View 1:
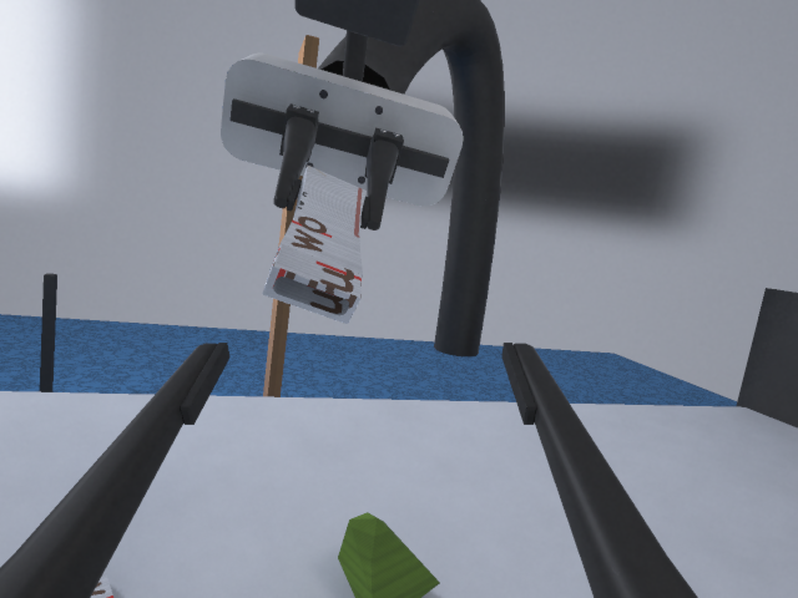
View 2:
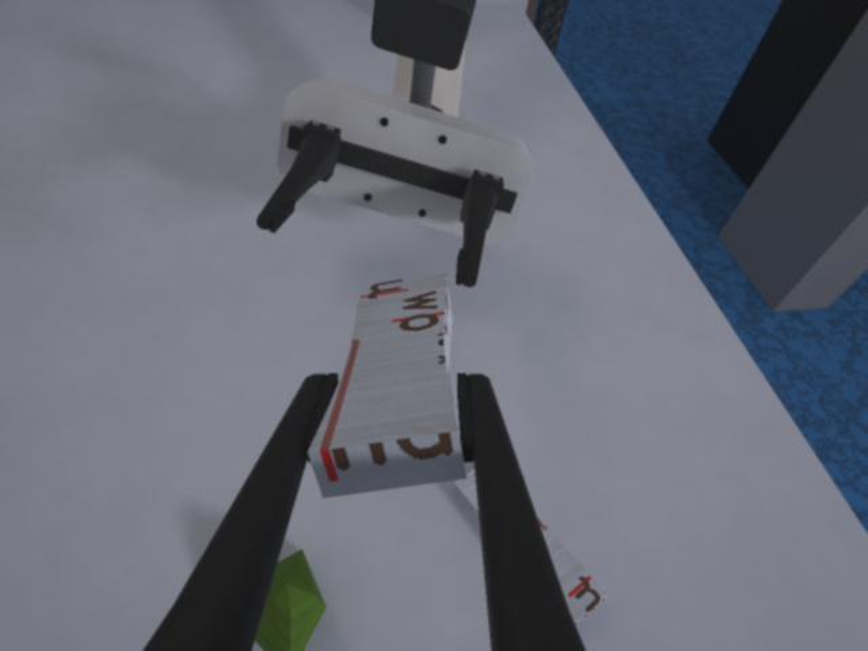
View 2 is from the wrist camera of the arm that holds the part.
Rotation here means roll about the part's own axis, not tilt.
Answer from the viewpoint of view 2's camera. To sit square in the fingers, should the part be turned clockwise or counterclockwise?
Clockwise

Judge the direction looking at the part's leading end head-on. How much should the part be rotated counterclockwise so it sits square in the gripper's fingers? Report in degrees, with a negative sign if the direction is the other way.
10

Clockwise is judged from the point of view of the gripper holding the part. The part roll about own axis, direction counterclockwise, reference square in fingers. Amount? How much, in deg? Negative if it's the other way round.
10

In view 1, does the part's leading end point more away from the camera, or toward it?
Toward

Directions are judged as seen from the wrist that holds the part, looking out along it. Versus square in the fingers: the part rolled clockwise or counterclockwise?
Counterclockwise
